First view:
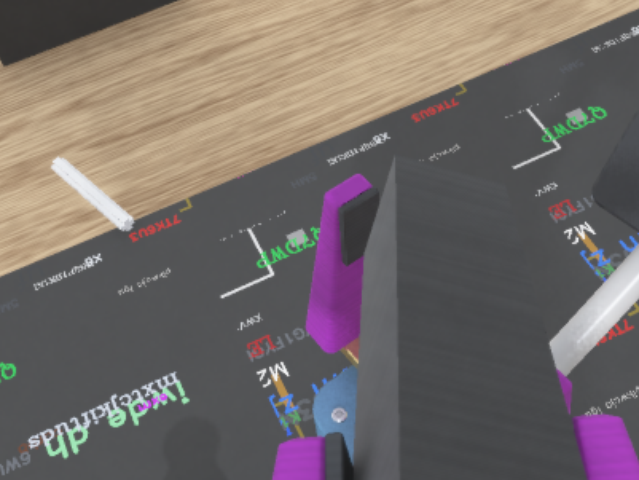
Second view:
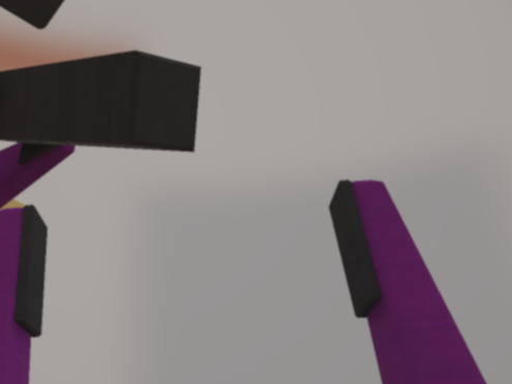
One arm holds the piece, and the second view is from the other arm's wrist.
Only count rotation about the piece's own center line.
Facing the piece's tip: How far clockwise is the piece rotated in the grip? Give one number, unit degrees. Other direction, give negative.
-22.4

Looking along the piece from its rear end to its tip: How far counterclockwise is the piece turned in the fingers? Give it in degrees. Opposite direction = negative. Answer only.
-22.4

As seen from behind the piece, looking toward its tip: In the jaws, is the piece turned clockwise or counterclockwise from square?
clockwise

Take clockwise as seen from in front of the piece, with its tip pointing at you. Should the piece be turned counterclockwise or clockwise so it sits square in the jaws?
clockwise

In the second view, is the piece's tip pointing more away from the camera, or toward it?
toward
